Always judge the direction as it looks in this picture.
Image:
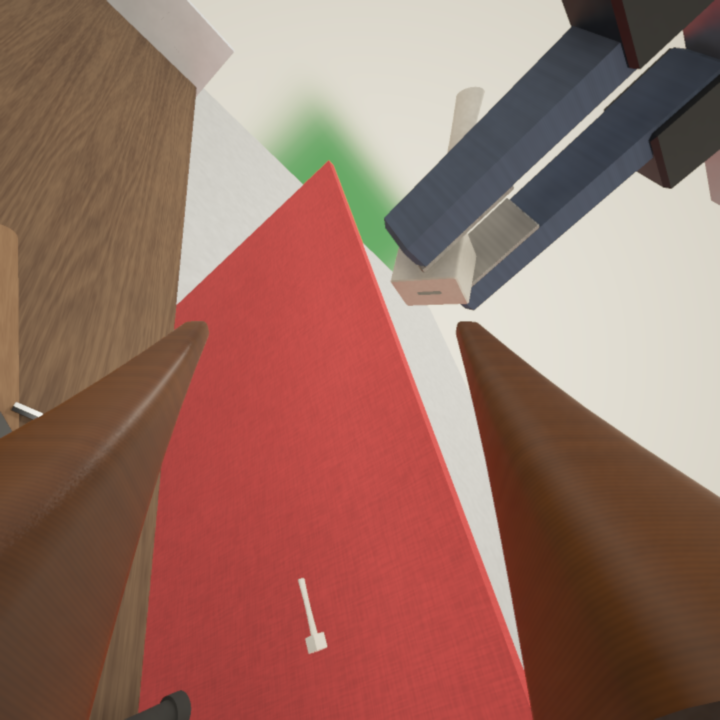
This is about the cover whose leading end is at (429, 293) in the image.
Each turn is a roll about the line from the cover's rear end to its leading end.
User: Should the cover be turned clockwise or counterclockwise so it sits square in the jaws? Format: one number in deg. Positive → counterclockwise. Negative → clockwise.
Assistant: 12

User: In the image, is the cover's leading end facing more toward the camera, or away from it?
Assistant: Toward
